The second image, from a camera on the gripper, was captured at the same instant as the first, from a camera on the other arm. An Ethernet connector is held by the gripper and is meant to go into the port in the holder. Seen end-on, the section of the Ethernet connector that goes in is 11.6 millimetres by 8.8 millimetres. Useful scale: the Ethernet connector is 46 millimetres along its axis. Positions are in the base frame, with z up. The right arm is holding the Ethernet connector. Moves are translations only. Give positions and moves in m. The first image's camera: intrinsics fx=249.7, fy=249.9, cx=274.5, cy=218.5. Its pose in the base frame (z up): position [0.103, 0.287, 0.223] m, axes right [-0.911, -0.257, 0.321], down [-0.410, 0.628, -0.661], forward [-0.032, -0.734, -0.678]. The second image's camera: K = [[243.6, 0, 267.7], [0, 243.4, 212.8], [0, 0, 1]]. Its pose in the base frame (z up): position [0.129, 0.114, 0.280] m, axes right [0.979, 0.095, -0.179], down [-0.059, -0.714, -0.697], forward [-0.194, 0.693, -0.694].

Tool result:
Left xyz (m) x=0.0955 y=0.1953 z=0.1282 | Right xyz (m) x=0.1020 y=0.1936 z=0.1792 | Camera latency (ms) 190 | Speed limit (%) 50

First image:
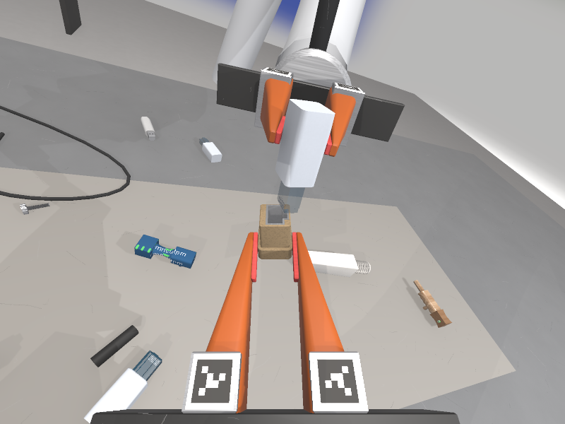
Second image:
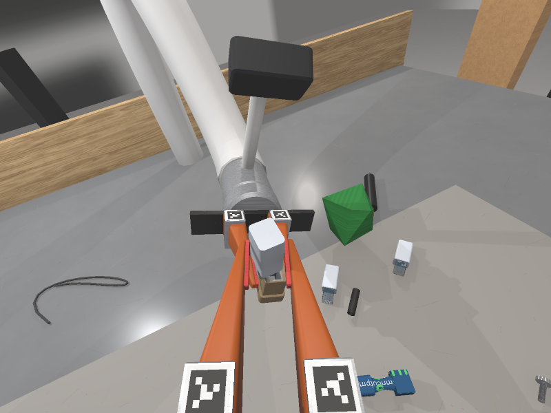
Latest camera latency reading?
190 ms
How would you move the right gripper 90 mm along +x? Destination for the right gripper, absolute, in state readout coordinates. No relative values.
x=0.1920 y=0.1936 z=0.1792
